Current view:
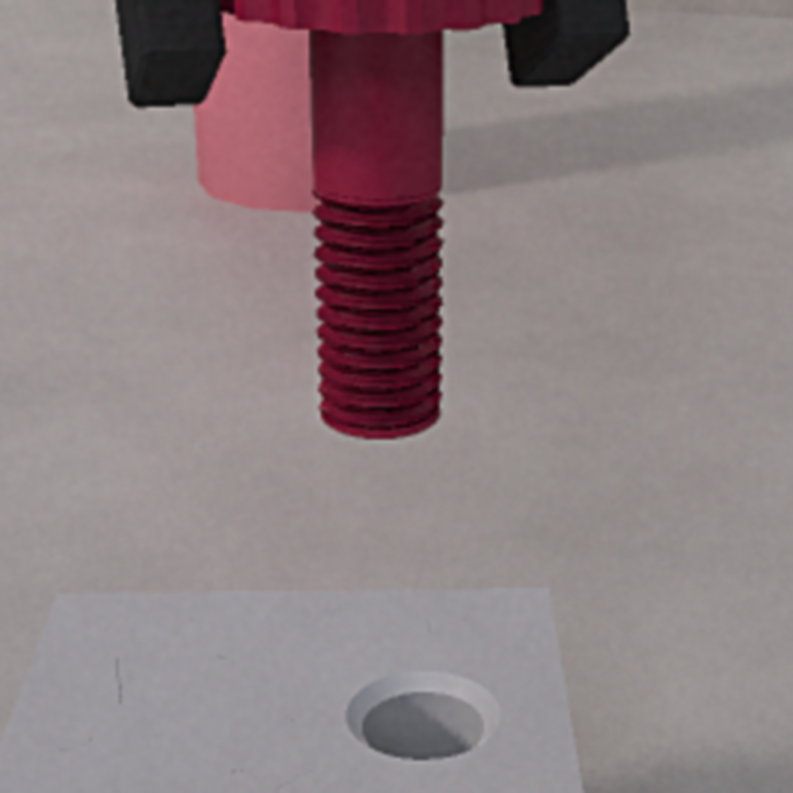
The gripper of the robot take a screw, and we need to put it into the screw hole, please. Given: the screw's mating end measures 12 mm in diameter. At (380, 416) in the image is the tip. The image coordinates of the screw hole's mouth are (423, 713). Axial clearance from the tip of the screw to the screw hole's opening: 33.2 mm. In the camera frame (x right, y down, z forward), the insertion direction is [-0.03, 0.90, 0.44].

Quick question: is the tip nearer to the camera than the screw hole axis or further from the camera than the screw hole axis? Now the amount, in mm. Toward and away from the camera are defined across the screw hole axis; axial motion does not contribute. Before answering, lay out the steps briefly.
Tip at (380, 416), screw hole at (423, 713)
Gap along the axis ≈ 33.2 mm
Pushed straight in, it lands at (384, 704)
Its miss has a component of 10.2 px further from the camera
Scale that way ≈ 5.45 px/mm
Offset = 10.2 / 5.45 = 1.9 mm
Final answer: further, 1.9 mm
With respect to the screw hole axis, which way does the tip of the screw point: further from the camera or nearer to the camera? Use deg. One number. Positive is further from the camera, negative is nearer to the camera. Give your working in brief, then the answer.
If it were straight, the screw would be seen about 66° from end-on
It's seen about 66° from end-on
Its upper end leans 66 - 66 = 0°
Final answer: 0
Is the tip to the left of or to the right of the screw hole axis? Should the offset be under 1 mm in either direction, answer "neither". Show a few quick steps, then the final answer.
Tip at (380, 416), screw hole at (423, 713)
Gap along the axis ≈ 33.2 mm
Pushed straight in, it lands at (384, 704)
Its miss has a component of 39.0 px to the left
Scale that way ≈ 9.56 px/mm
Offset = 39.0 / 9.56 = 4.1 mm
Final answer: left
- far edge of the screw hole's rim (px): (422, 679)
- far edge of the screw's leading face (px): (381, 392)
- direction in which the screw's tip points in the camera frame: [-0.03, 0.90, 0.44]
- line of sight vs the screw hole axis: 55 deg
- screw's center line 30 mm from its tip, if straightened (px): (377, 103)
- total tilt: 0 deg
